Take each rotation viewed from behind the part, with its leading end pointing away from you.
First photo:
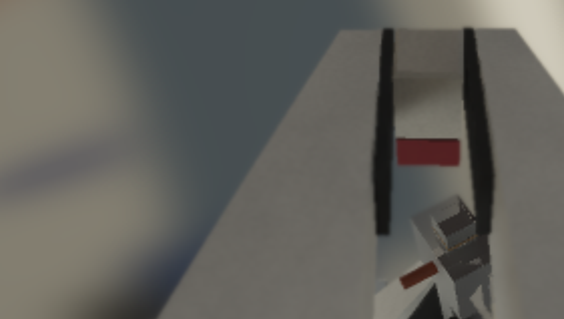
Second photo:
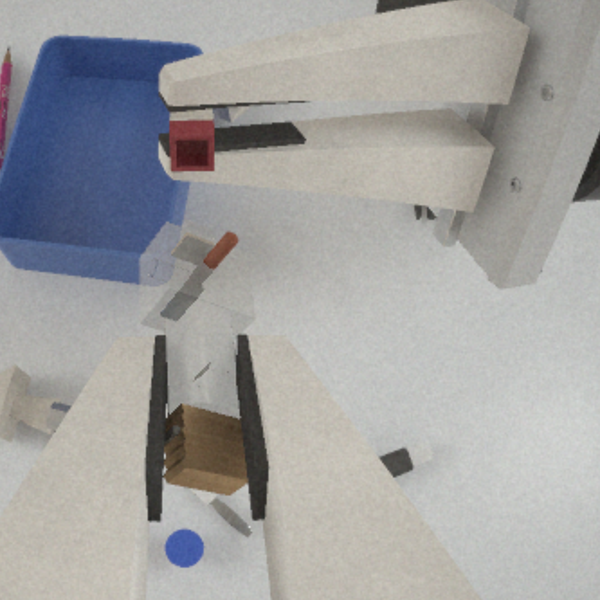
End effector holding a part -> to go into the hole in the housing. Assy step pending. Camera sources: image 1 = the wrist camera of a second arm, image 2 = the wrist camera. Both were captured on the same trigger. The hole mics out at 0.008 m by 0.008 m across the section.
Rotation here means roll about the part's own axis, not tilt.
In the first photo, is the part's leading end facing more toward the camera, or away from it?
Toward
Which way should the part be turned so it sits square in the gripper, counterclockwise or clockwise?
Counterclockwise
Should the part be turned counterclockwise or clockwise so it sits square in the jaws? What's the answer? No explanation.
Counterclockwise
